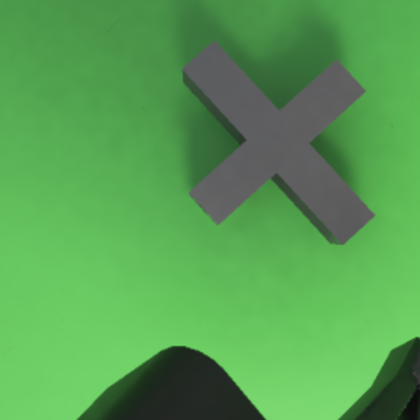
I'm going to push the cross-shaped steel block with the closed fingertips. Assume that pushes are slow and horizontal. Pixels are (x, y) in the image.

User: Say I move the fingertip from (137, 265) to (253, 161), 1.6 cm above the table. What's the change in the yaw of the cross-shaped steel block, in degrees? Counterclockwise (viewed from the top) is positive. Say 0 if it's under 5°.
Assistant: 0
